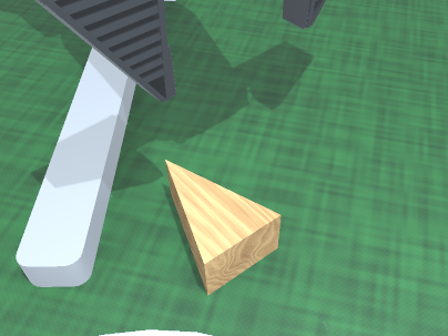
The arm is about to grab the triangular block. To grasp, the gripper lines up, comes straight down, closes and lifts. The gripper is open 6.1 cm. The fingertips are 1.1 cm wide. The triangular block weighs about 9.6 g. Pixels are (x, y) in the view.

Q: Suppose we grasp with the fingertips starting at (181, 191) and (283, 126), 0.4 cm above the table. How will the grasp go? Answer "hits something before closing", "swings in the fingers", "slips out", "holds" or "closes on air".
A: hits something before closing
